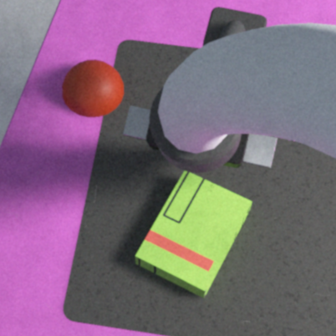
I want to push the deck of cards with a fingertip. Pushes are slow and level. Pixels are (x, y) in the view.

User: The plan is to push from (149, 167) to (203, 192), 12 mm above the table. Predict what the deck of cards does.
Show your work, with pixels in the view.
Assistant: In the view, it goes mostly right.
The center of mass is at (194, 232).
The push's line passes above the center of mass.
Pushing right, above the center of mass, turns it clockwise.
Answer: It slides, and turns clockwise by about 30° (seen from above).
